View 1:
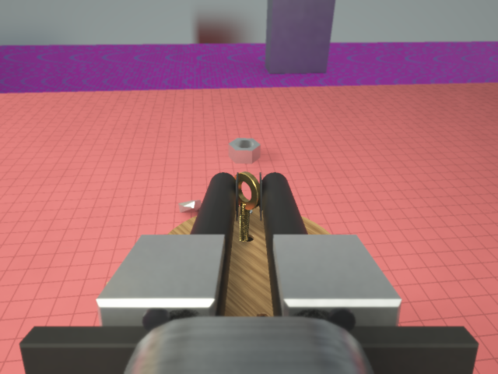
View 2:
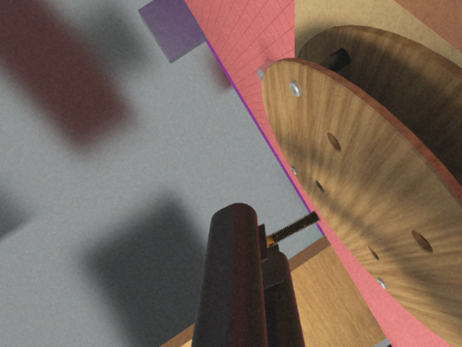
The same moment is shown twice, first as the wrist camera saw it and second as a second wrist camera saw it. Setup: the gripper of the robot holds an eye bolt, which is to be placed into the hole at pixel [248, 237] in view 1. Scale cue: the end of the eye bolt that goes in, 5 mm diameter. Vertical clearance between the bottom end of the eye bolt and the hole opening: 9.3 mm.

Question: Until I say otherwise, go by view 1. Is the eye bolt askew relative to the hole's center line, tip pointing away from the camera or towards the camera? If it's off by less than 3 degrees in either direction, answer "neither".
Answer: Towards
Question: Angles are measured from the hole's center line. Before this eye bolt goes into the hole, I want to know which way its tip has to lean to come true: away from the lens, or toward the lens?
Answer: Away from the lens
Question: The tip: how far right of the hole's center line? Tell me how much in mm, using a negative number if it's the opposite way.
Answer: -3
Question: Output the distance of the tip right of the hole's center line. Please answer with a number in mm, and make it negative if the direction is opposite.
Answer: -3
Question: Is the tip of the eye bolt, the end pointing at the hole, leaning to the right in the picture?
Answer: No
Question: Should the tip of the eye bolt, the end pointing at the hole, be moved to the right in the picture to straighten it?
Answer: Yes
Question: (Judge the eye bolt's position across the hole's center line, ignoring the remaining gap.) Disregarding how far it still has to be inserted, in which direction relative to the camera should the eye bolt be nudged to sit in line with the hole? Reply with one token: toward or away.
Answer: away
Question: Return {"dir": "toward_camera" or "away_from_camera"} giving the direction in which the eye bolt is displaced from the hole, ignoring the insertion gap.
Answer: {"dir": "toward_camera"}
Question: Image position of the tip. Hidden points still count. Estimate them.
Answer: (243, 239)
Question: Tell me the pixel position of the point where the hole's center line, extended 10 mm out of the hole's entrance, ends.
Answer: (248, 223)
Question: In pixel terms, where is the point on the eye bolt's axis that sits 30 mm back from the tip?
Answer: (246, 188)
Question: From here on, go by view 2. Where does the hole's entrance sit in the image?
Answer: (319, 185)
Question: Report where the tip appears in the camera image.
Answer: (317, 215)
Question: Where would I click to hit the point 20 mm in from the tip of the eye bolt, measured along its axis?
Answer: (271, 239)
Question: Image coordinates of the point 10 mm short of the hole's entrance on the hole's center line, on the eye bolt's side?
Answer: (299, 199)
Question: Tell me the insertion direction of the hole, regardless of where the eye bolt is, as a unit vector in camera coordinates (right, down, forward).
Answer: [0.83, -0.55, 0.02]
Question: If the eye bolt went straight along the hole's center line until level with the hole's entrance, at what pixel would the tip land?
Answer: (337, 201)
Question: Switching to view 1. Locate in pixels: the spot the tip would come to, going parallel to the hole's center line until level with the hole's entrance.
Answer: (243, 252)
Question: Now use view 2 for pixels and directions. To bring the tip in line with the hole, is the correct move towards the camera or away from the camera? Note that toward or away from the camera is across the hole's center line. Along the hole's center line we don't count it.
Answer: Away
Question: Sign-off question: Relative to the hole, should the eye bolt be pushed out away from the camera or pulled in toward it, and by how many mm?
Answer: Out away from the camera, 8 mm
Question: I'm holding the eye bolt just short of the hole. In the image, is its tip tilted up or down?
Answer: Down
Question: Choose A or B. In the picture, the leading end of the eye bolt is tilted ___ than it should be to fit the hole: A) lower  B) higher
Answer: A
